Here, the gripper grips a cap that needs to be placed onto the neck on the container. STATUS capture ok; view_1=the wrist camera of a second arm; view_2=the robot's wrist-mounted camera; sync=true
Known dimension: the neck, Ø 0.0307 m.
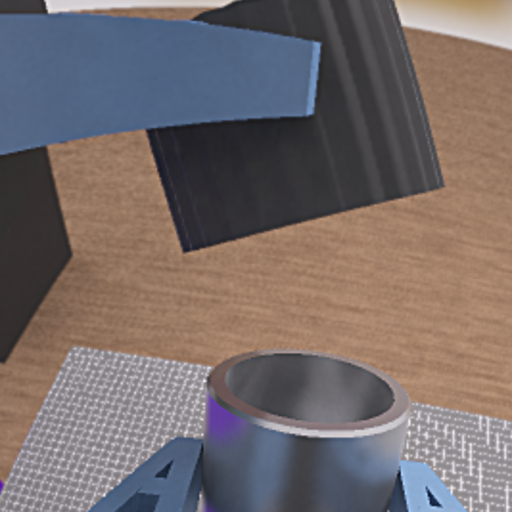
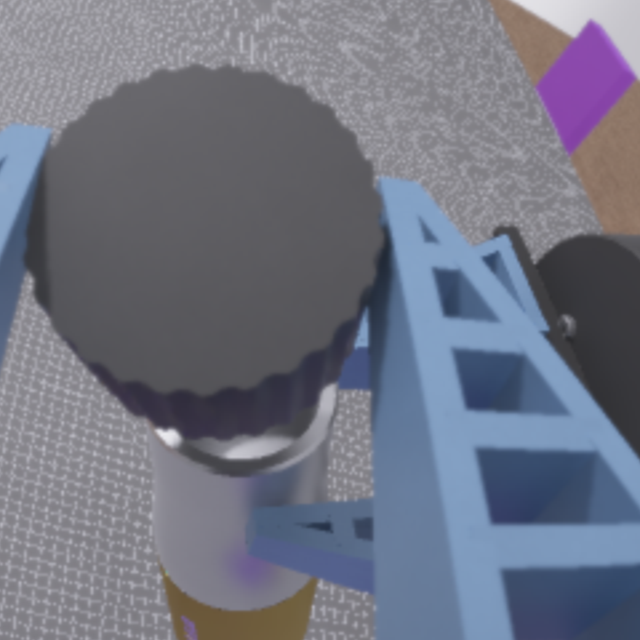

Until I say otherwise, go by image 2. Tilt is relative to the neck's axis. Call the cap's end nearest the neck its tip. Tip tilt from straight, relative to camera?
22° away from the camera.
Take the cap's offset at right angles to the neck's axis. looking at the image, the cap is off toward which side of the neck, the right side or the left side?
the left side
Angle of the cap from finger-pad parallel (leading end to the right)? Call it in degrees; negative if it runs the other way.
+10
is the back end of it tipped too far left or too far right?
left
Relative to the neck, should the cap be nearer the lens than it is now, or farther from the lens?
Farther
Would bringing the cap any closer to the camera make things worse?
Yes
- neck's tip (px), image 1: (310, 383)
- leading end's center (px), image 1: (312, 215)
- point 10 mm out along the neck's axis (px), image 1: (319, 319)
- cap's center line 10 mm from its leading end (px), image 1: (294, 148)
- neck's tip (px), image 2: (240, 389)
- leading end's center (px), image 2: (218, 301)
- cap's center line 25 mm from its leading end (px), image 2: (201, 221)
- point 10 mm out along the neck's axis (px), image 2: (240, 350)
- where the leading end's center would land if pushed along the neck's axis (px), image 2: (221, 404)
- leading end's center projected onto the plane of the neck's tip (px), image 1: (293, 374)
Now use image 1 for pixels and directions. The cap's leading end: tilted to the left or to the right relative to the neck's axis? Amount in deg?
right, 22 degrees
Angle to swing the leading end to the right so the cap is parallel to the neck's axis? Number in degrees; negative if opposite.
-22
